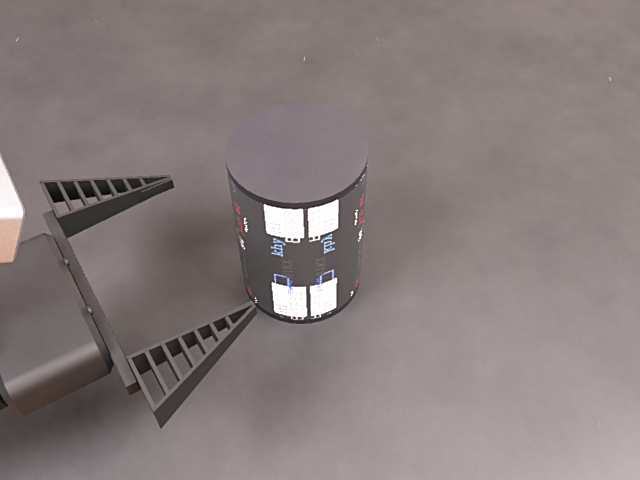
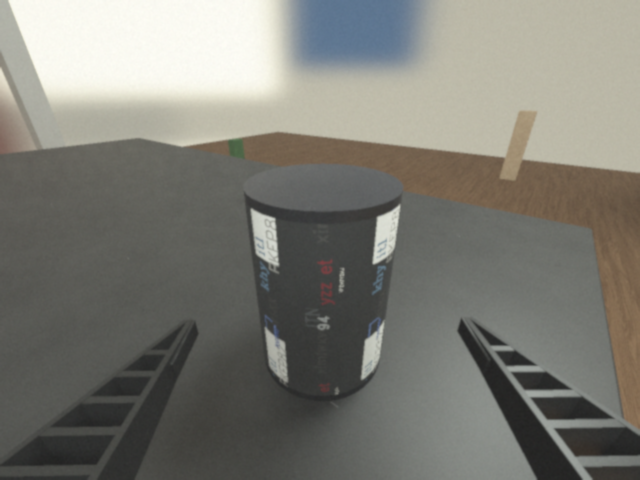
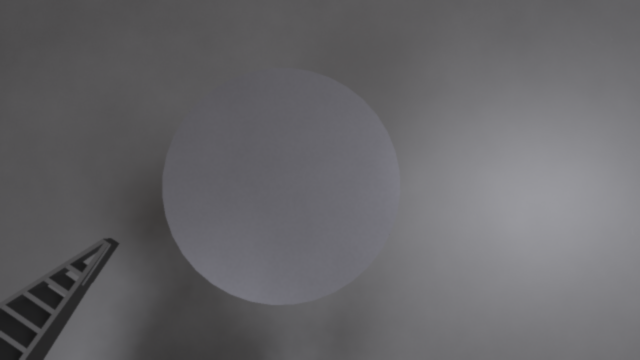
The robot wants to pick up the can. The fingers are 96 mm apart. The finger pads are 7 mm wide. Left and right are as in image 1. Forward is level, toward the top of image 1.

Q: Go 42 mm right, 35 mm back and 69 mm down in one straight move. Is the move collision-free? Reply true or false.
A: false
